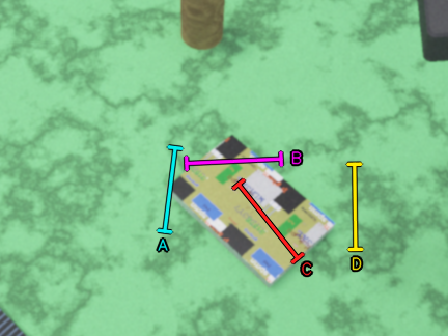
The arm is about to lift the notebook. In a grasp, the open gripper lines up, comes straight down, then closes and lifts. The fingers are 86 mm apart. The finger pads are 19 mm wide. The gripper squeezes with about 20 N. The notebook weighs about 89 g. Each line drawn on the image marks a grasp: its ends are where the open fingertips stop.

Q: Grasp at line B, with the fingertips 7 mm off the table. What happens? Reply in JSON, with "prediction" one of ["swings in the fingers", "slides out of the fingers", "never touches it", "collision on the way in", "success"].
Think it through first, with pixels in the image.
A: Open fingertips: (186, 163) and (281, 158)
Way in: clear.
The fingers overlap it by 3 mm from their tips.
They meet a corner or a slope.
That's too steep for friction to hold.
Answer: {"prediction": "slides out of the fingers"}
